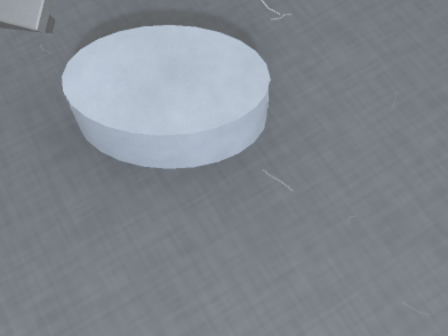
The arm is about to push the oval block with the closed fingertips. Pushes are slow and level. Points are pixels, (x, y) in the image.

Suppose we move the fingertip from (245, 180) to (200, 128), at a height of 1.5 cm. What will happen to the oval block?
It slides along with almost no turn.
